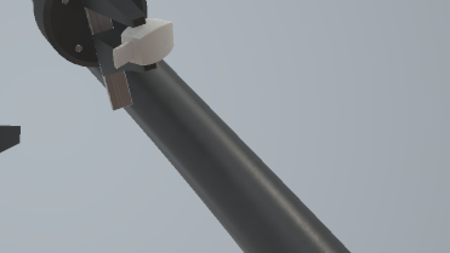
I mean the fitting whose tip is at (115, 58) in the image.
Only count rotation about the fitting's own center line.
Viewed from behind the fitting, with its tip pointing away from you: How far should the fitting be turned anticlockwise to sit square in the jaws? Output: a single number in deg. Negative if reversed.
-10.8
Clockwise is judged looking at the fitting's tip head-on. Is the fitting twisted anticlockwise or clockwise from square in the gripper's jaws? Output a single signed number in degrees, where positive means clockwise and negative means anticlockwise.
10.8
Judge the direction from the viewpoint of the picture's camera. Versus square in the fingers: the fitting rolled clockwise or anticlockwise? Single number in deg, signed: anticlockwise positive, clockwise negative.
-10.8
